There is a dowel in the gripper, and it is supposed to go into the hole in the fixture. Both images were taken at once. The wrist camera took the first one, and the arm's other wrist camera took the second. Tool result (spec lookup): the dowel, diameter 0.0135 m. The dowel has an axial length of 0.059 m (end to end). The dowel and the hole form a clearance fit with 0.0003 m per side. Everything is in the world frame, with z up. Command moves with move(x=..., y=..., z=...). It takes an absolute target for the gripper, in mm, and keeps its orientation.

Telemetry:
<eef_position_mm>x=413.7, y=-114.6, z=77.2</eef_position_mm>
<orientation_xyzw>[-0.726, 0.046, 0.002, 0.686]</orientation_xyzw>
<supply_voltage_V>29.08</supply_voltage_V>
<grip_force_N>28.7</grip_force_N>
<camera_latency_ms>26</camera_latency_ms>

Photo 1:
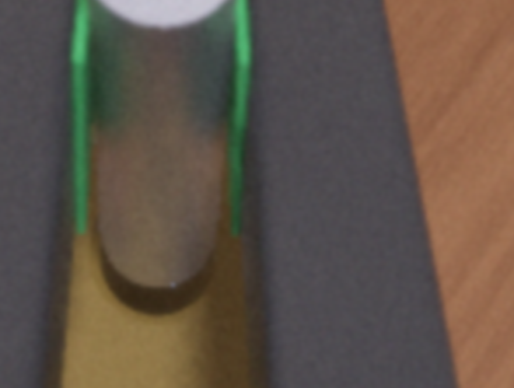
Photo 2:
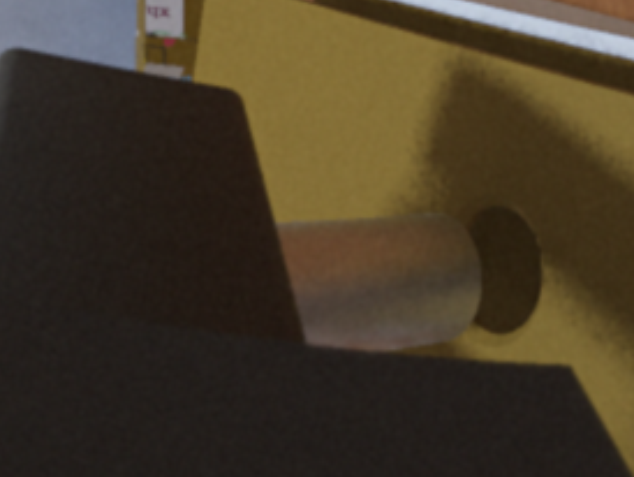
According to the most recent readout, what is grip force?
28.7 N

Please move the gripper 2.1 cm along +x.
move(x=434.7, y=-114.6, z=77.2)
